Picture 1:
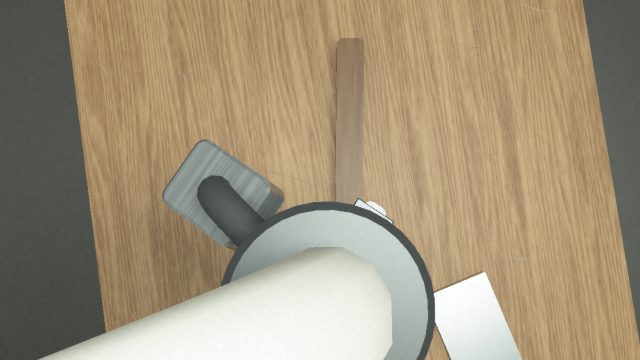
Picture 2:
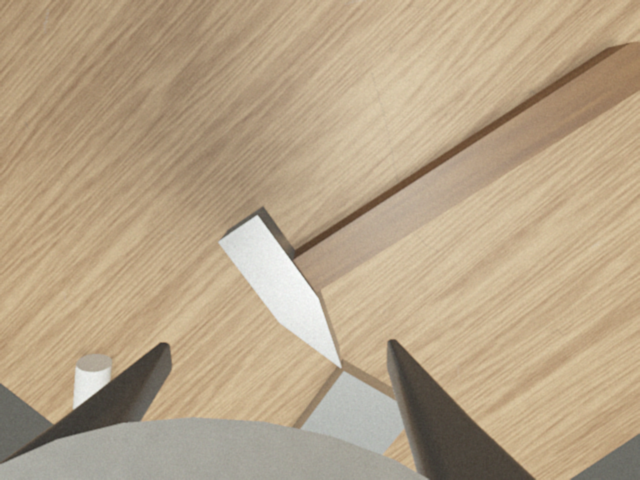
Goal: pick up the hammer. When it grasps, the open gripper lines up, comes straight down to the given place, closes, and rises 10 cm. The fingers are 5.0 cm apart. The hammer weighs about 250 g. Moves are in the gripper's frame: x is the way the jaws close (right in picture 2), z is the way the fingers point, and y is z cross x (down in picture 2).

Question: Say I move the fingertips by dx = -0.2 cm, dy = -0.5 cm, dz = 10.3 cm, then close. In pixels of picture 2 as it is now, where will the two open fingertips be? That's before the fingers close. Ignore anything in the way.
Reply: [238, 225] and [349, 224]

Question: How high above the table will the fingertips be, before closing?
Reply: 1.0 cm

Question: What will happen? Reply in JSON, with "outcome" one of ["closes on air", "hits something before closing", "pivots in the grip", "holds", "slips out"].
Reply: {"outcome": "hits something before closing"}

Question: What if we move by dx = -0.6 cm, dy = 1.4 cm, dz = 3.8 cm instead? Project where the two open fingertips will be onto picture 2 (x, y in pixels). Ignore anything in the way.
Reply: [193, 332] and [348, 330]
